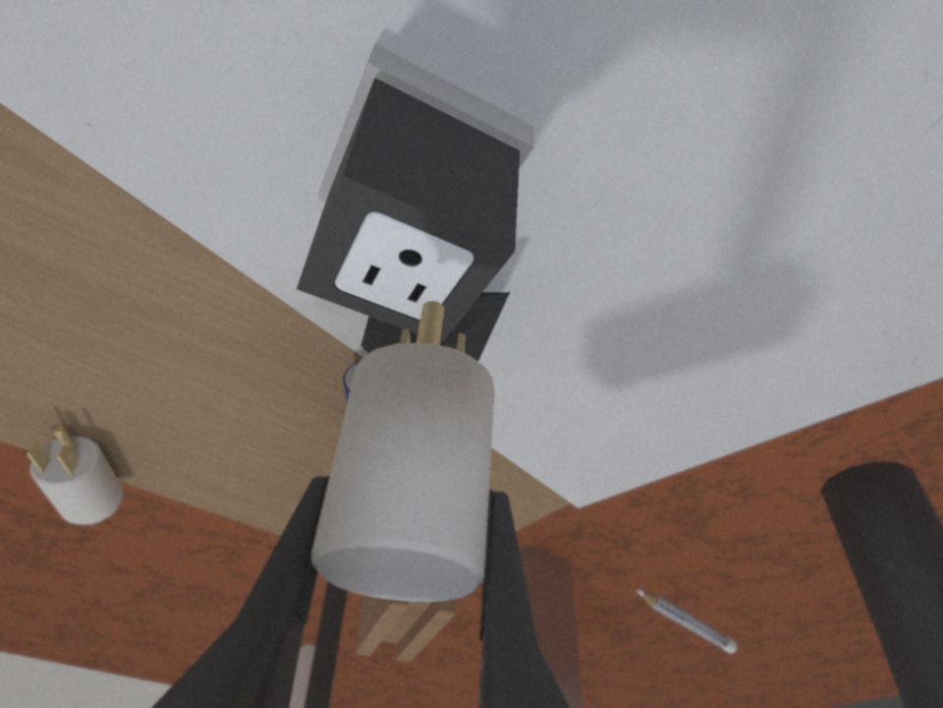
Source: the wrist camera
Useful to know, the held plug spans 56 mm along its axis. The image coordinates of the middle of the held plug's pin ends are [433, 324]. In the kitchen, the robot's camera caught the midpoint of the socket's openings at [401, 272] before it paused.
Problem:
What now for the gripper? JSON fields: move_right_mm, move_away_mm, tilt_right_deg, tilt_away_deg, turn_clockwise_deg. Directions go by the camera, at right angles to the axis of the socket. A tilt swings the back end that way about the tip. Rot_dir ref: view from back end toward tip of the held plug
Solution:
{"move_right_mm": -9.6, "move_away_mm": 7.9, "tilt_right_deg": 0, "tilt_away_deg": 2, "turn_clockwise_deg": 25}
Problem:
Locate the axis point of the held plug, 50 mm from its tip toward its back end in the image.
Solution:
[402, 540]
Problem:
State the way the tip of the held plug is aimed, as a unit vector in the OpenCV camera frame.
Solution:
[0.07, -0.78, 0.63]
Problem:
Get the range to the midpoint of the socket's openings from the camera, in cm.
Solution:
15.7 cm
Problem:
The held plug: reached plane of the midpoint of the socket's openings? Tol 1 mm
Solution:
no
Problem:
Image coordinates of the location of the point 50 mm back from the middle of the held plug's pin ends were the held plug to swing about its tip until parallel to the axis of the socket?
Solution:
[401, 544]
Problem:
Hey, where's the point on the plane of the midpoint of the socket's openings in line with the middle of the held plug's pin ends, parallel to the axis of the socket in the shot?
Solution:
[443, 257]
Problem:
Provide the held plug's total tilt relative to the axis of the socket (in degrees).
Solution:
2°
